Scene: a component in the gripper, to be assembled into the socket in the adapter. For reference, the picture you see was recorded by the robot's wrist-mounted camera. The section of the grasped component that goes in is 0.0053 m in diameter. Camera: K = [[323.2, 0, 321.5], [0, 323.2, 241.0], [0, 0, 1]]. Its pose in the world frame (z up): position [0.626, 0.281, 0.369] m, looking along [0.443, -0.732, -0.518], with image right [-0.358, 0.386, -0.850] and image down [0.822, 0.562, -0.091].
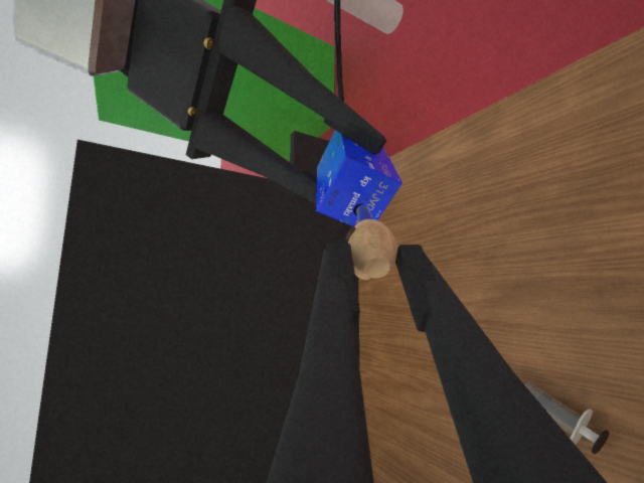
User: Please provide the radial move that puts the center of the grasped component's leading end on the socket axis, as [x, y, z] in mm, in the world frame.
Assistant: [3.7, 0.2, -1.3]
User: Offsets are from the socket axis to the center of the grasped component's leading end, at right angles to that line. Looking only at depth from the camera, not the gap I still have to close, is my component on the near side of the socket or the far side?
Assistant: It's on the near side.
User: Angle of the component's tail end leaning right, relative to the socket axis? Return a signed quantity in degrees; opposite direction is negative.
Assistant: 0
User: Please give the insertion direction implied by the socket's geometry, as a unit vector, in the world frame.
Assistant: [-0.09, -0.92, -0.37]
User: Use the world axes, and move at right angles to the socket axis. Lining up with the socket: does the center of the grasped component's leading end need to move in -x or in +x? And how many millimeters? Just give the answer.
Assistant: 3.7 mm +x
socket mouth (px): (360, 210)
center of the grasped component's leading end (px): (363, 210)
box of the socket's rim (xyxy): [353, 203, 367, 216]
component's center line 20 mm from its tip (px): (369, 238)
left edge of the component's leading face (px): (356, 211)
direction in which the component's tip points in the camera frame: [-0.01, -0.56, 0.83]
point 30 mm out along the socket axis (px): (369, 252)
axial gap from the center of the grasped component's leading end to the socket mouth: 7.4 mm
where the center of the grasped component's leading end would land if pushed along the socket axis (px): (361, 201)
